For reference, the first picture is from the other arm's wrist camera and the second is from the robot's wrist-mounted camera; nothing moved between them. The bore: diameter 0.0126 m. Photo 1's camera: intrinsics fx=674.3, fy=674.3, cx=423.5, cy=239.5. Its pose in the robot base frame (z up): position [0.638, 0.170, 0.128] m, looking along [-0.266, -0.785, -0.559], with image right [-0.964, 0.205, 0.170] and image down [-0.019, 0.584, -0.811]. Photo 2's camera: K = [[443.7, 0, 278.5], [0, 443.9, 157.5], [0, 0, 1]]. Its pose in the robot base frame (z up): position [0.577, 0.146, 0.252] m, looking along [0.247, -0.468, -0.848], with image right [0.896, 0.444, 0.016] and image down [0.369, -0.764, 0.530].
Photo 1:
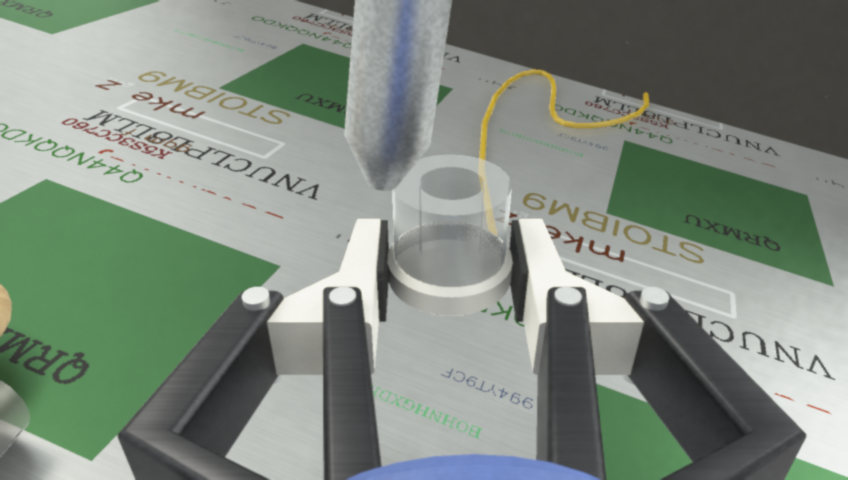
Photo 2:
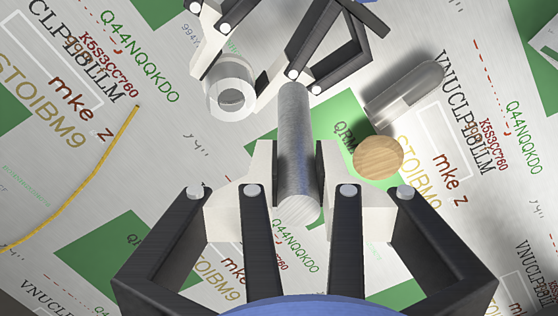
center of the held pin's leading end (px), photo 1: (382, 184)
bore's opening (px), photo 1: (451, 182)
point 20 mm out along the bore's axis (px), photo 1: (454, 85)
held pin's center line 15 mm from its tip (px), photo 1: (393, 86)
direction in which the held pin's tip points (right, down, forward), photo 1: [-0.13, 0.86, 0.50]
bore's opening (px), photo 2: (231, 100)
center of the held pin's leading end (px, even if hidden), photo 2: (292, 86)
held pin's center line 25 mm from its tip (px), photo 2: (294, 117)
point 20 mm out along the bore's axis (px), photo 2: (234, 124)
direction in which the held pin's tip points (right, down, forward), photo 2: [0.00, -0.60, 0.80]
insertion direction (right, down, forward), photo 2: [-0.16, -0.60, 0.78]
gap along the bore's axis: 15.2 mm
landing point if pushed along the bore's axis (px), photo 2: (286, 70)
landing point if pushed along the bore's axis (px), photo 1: (385, 265)
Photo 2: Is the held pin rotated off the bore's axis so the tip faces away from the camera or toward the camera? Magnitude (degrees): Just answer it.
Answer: away, 3°
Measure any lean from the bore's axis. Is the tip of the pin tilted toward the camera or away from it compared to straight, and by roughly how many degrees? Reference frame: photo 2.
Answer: Away from the camera, 3°
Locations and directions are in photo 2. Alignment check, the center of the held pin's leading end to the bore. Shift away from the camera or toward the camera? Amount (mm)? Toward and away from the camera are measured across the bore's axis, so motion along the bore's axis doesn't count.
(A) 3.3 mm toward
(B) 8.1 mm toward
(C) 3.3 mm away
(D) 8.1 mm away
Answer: D
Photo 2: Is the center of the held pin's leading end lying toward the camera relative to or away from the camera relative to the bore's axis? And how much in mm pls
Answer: toward, 8.1 mm
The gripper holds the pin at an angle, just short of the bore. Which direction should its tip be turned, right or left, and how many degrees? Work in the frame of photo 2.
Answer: Left, 9 degrees
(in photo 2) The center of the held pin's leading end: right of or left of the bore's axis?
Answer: right
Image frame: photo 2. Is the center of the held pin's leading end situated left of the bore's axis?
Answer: no
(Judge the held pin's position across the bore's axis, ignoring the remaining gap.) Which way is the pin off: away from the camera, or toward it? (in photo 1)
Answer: toward
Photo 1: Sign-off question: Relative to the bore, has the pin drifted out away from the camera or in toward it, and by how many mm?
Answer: In toward the camera, 26.3 mm
